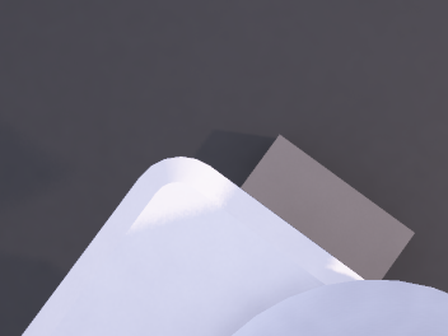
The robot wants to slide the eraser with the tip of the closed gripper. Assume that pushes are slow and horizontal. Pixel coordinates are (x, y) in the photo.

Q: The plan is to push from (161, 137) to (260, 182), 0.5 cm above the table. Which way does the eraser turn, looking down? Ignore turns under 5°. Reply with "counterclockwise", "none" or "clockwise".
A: none
